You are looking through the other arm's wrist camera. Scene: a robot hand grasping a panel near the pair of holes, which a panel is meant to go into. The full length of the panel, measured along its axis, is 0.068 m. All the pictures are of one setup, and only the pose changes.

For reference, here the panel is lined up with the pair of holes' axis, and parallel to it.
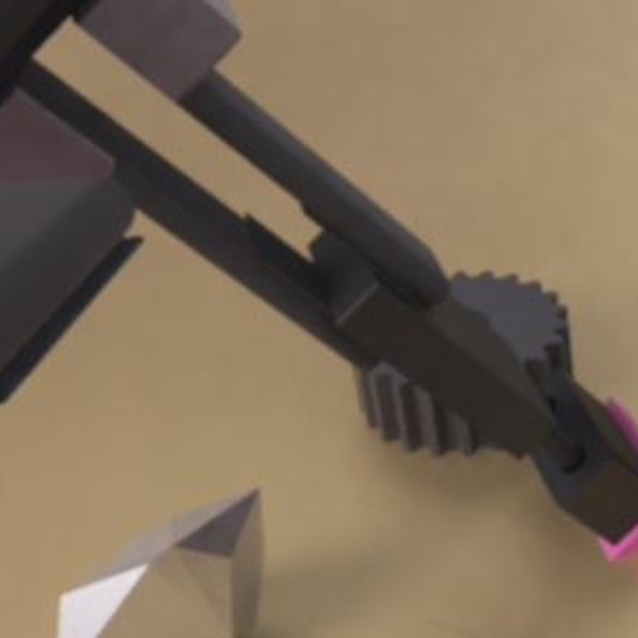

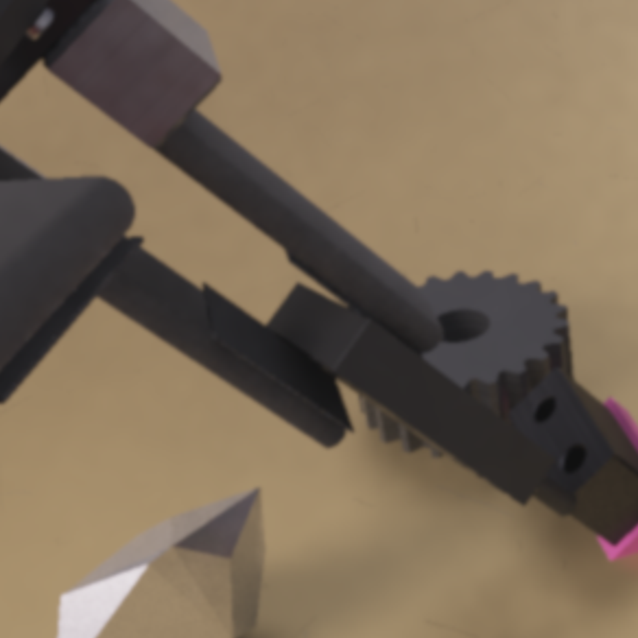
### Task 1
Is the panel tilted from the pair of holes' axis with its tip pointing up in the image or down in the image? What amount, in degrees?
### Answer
0.0°
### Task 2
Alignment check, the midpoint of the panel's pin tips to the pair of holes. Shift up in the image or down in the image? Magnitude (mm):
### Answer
up, 12.0 mm
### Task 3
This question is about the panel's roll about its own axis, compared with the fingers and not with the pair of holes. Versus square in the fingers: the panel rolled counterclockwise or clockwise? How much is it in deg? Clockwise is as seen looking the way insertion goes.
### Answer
counterclockwise, 19.6°
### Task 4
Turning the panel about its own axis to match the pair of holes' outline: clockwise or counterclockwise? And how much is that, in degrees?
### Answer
clockwise, 19.6°

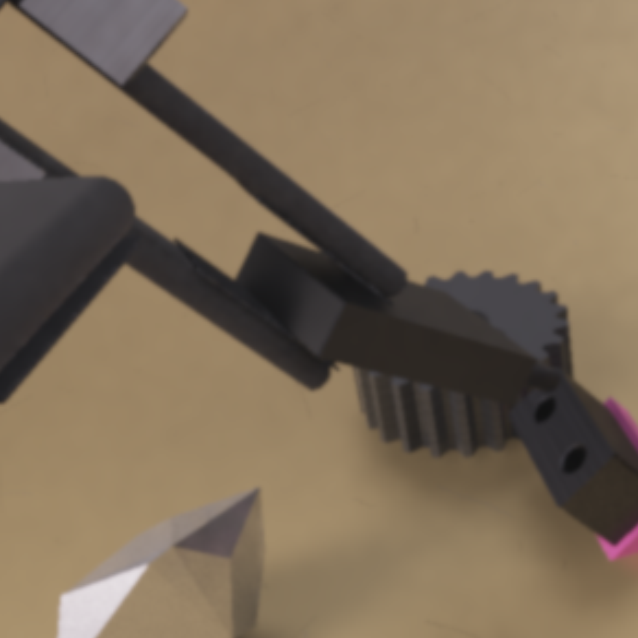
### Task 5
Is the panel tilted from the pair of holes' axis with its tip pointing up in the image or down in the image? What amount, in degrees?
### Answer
up, 15.7°
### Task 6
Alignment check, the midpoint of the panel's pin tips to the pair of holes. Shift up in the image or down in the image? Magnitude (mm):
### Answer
down, 8.2 mm
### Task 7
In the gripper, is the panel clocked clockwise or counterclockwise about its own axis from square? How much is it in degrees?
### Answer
counterclockwise, 1.9°
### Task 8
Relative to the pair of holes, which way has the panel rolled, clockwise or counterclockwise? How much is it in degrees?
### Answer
counterclockwise, 11.6°

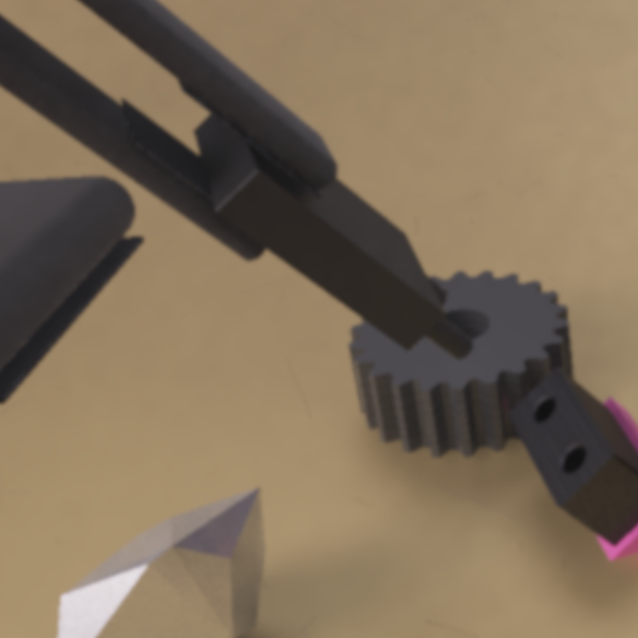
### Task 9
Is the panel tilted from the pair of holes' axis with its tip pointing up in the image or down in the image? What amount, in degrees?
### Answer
up, 0.9°
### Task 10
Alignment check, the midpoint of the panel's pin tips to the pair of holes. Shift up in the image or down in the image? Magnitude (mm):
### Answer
down, 4.5 mm
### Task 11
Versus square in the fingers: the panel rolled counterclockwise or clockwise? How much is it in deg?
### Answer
clockwise, 3.0°
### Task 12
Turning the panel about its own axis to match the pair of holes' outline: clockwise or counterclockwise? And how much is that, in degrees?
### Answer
counterclockwise, 2.5°

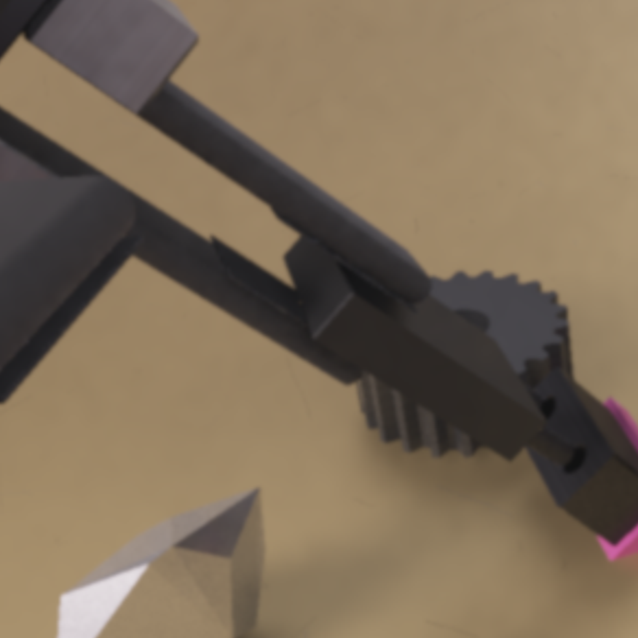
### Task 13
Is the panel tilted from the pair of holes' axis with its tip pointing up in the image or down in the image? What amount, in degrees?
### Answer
up, 3.4°
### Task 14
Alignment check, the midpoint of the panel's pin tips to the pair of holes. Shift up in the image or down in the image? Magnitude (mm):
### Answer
up, 0.5 mm
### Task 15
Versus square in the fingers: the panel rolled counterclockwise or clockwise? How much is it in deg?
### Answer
clockwise, 4.9°
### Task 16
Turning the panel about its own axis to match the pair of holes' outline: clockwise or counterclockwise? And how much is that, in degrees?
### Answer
clockwise, 0.9°

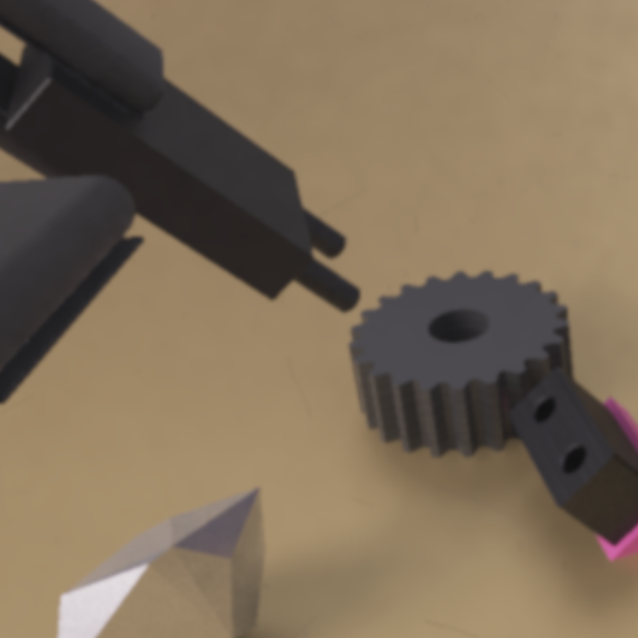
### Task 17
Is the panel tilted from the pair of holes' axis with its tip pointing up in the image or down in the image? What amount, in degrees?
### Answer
up, 3.1°
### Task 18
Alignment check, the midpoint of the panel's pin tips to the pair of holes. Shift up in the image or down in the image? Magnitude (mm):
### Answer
up, 1.0 mm
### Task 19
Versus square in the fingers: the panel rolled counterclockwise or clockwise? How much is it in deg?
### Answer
0.0°
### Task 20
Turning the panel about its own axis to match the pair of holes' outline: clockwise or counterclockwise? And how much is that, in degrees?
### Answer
counterclockwise, 4.9°

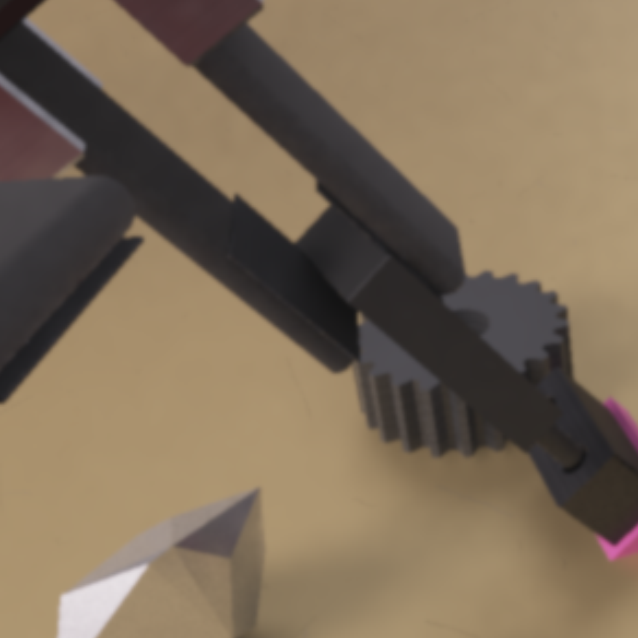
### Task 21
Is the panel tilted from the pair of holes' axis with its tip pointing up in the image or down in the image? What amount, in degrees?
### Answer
down, 2.9°
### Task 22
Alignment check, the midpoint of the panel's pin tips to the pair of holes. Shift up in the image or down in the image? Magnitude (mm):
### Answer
up, 1.5 mm
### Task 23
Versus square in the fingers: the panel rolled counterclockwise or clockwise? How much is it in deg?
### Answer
counterclockwise, 22.9°
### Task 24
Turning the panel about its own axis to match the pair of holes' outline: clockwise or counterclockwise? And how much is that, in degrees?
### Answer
clockwise, 10.4°

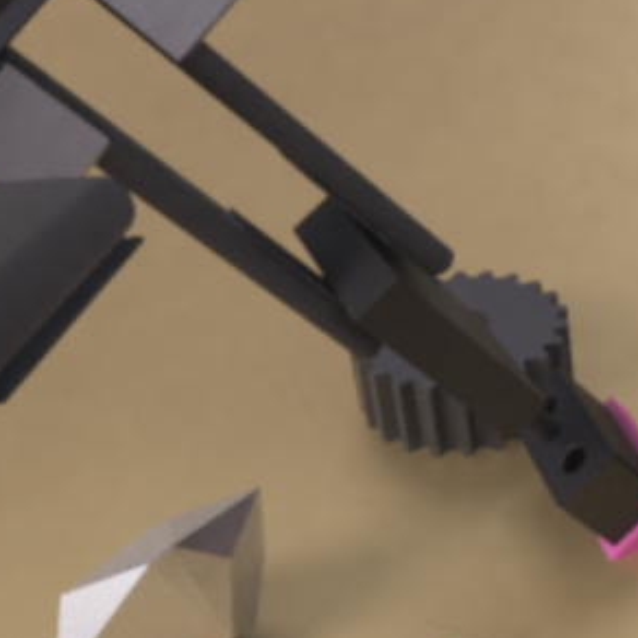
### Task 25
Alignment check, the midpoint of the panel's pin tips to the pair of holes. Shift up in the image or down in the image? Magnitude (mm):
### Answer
down, 1.0 mm
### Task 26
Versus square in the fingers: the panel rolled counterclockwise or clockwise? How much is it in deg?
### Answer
clockwise, 7.0°
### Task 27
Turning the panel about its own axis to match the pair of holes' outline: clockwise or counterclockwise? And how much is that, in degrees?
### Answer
clockwise, 3.4°
